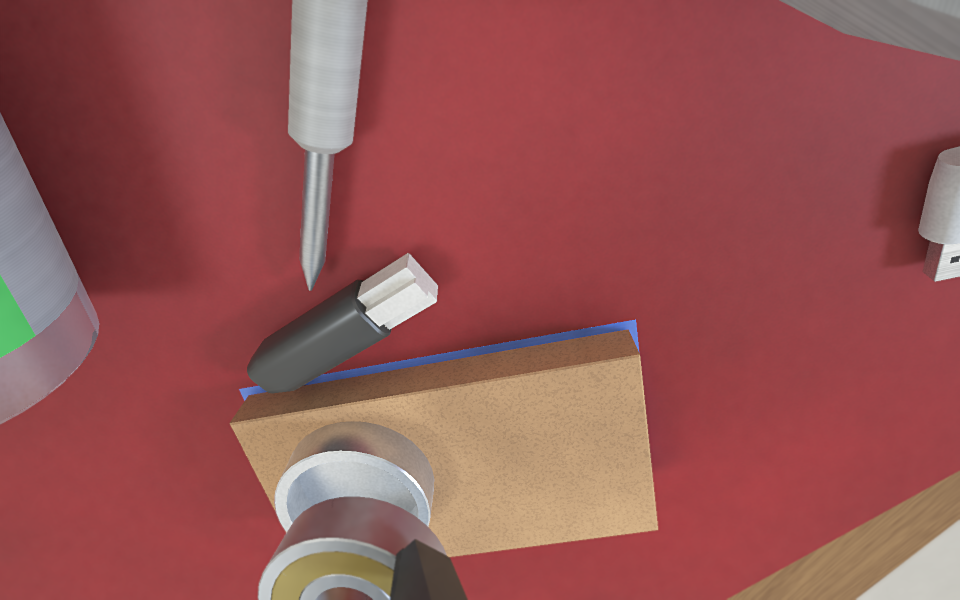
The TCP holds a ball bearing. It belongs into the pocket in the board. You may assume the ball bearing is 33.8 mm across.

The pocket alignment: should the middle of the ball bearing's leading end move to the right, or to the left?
Left
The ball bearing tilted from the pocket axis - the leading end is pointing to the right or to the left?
Right
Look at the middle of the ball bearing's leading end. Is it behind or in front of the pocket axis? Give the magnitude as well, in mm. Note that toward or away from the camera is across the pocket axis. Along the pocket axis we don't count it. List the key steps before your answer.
Leading end at (366, 566), pocket at (352, 512)
Gap along the axis ≈ 30.6 mm
Pushed straight in, it lands at (391, 458)
Its miss has a component of 61.2 px toward the viewer
Scale that way ≈ 2.9 px/mm
Offset = 61.2 / 2.9 = 21.1 mm
So: In front, 21.1 mm
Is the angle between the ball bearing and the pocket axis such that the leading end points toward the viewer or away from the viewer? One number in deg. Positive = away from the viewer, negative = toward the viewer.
5
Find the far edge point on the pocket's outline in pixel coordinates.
(340, 555)
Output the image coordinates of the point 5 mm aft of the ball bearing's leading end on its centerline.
(358, 587)
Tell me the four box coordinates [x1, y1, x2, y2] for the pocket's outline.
[286, 462, 416, 557]
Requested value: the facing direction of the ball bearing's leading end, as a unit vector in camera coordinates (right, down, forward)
[0.10, -0.34, 0.94]
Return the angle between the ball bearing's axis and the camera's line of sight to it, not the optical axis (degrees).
48 deg
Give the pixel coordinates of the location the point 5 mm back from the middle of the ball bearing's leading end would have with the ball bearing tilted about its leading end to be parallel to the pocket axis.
(360, 589)
